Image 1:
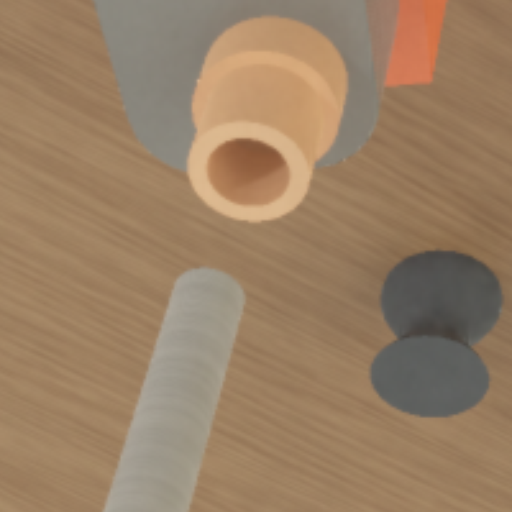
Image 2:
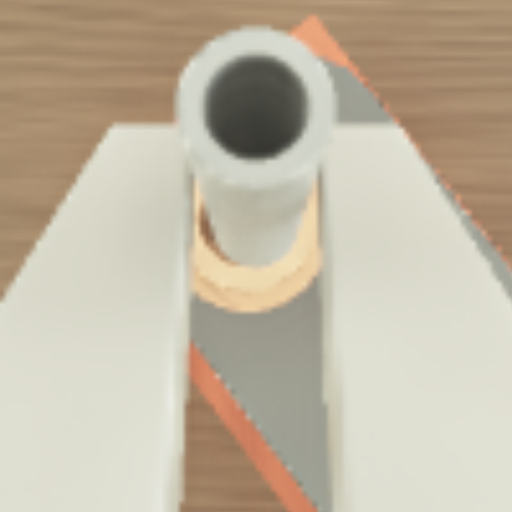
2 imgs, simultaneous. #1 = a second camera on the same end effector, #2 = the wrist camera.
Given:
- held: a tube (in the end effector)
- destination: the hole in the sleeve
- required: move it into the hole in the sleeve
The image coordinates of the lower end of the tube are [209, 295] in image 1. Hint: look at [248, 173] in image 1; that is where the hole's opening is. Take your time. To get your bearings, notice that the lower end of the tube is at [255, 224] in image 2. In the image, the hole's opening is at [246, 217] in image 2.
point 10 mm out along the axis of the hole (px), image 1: [233, 223]
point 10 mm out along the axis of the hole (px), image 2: [246, 211]
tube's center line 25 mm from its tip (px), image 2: [255, 205]
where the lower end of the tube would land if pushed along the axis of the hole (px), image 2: [255, 240]
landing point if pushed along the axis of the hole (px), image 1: [249, 156]
